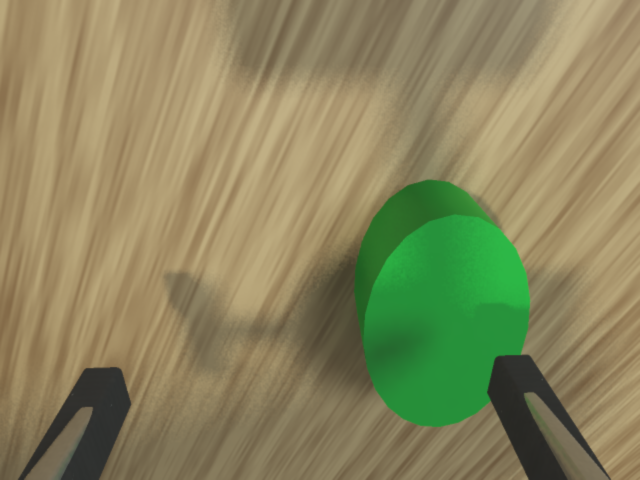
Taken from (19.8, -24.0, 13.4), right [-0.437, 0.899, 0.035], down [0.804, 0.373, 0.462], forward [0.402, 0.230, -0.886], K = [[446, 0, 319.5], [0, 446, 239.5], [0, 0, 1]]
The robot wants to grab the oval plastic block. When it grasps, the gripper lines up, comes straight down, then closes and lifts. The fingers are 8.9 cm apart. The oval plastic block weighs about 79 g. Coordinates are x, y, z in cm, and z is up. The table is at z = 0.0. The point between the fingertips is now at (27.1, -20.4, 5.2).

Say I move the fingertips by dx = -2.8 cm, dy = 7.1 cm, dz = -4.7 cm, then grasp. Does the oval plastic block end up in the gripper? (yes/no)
no
